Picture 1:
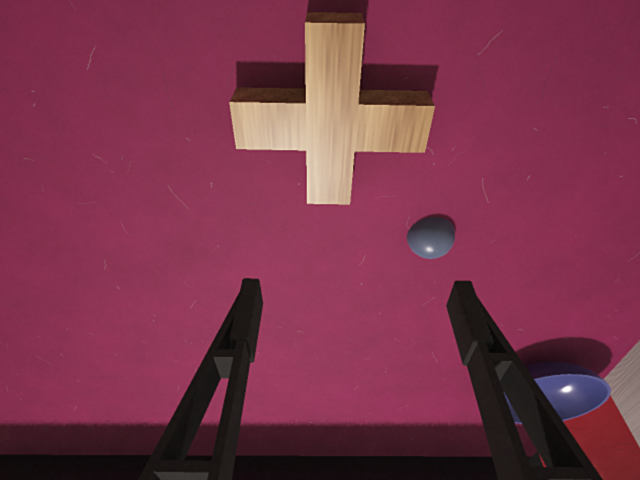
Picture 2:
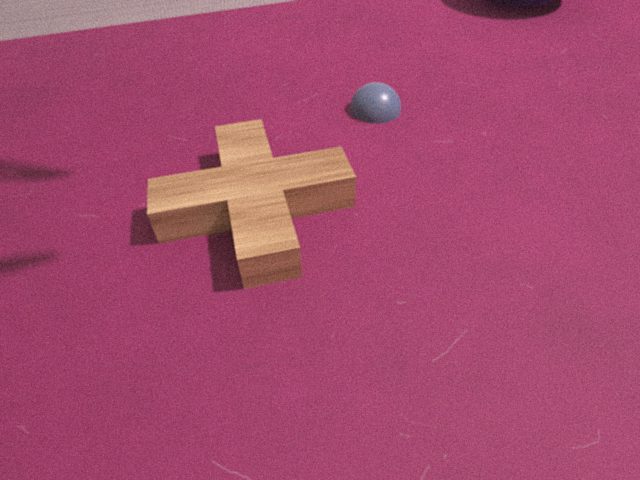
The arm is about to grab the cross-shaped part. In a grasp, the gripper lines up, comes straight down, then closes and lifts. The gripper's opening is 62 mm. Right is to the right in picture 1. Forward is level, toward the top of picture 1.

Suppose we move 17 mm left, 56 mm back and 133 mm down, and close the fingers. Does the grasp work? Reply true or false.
true

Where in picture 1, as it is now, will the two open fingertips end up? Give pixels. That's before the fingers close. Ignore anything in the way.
[269, 194] and [360, 195]

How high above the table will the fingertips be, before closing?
16 mm
